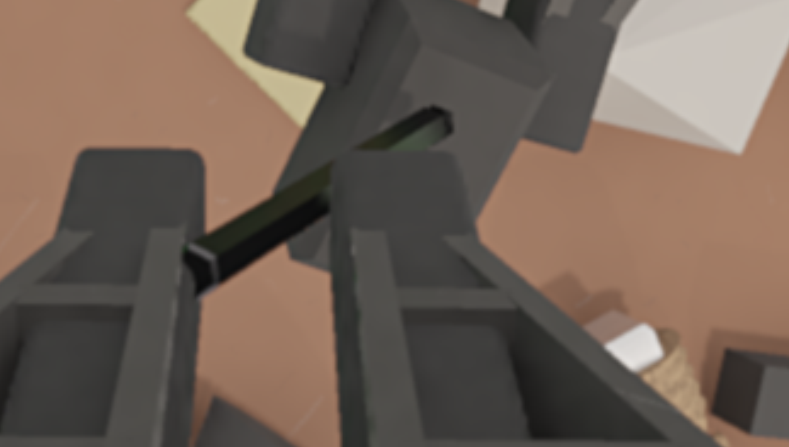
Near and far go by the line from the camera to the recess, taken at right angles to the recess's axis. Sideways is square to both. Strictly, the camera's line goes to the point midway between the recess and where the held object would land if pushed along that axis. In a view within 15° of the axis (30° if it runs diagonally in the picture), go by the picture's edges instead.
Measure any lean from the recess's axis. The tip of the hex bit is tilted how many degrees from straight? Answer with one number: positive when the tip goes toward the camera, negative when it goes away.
-25°
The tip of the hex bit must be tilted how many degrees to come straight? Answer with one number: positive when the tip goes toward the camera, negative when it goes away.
+25°
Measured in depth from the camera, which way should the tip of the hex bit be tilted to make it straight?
Toward the camera
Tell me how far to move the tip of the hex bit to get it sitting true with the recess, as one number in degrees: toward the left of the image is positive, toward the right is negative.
21°
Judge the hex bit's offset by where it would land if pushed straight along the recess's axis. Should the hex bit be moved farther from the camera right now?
Yes
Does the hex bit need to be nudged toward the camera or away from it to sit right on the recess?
Away from it
